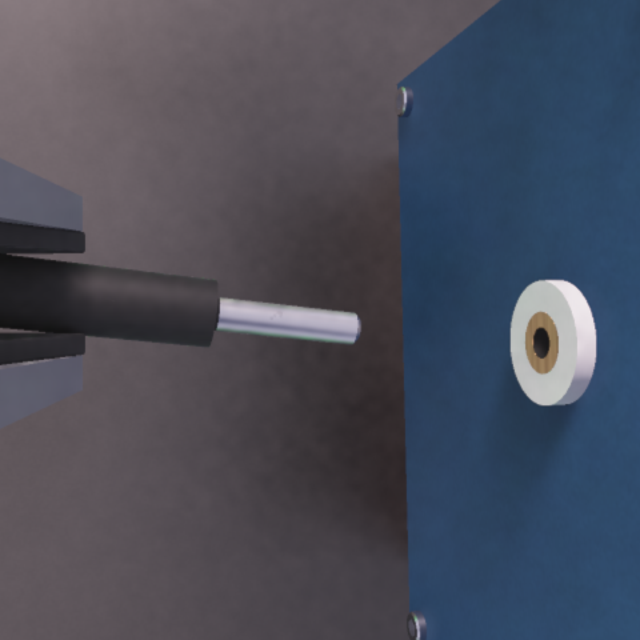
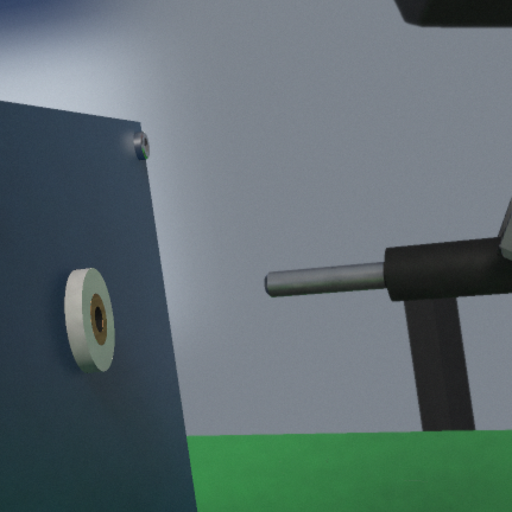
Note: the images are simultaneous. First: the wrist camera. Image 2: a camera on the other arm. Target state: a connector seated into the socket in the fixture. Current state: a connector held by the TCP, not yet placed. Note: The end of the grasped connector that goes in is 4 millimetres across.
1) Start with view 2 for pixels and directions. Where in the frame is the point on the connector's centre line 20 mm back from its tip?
(404, 273)

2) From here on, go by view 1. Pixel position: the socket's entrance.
(541, 342)

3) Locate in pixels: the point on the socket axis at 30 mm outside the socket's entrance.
(337, 348)

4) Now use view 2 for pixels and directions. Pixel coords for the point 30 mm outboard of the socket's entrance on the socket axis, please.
(283, 299)

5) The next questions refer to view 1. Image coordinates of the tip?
(357, 329)

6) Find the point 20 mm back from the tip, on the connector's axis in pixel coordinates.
(194, 311)

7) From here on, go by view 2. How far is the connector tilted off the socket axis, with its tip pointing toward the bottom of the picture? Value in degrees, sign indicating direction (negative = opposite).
-2

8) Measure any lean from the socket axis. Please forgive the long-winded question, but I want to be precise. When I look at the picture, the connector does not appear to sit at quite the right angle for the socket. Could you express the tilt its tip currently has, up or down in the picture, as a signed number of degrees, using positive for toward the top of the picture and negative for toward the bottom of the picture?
+2°

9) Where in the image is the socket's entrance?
(98, 319)

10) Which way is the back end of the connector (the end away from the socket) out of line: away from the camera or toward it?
Toward it

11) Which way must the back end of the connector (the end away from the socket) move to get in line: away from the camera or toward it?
Away from the camera

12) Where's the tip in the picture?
(266, 285)

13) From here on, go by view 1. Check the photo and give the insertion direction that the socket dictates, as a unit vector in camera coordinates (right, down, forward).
[0.93, 0.00, 0.36]

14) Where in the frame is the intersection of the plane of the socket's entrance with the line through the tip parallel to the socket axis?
(551, 326)

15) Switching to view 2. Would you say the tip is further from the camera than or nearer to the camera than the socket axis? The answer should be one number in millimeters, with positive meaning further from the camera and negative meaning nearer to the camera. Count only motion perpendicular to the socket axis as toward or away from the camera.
-2.5

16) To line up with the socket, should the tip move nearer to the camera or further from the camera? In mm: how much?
2.5 mm further

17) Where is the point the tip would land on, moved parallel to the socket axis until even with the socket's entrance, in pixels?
(92, 304)
